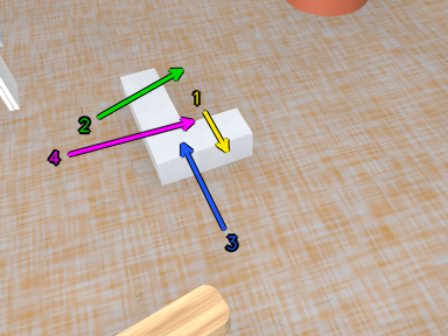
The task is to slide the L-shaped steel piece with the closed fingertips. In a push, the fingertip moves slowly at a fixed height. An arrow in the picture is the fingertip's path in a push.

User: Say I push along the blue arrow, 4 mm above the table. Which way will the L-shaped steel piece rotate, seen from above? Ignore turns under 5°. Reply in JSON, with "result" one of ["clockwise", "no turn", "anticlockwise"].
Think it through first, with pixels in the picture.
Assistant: The push goes from [223, 228] to [182, 144].
In the picture, it goes mostly up.
The center of mass is at [175, 127]. Projected to the push's height, it's at [176, 134].
The push's line passes through the center of mass.
Pushing up, through the center of mass, slides it with almost no turn.
Answer: {"result": "no turn"}
